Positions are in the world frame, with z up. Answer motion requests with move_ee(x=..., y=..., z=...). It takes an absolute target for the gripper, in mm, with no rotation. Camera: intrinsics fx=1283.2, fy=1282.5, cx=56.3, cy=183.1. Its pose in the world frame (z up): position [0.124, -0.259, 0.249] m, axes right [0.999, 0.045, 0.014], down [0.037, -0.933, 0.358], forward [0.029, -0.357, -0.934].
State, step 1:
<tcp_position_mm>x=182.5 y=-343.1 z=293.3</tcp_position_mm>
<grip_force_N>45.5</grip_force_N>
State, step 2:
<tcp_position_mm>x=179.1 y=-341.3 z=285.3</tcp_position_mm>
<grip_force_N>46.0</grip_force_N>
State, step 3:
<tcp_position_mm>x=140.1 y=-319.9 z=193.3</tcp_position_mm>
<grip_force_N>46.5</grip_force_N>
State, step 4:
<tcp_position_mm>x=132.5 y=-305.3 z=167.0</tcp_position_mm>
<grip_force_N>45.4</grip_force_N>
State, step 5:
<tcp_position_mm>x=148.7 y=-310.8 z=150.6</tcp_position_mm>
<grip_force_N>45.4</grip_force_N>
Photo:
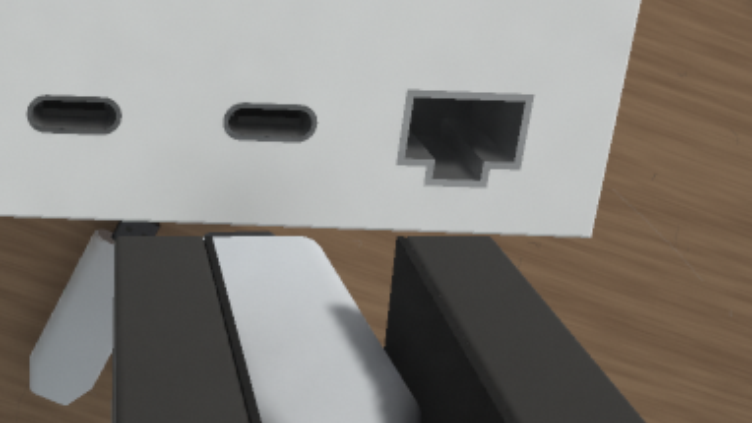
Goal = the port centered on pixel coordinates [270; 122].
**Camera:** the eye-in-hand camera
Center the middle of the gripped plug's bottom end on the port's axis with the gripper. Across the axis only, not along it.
move_ee(x=151.2, y=-297.9, z=150.6)
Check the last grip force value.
45.4 N
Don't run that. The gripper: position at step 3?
x=140.1 y=-319.9 z=193.3
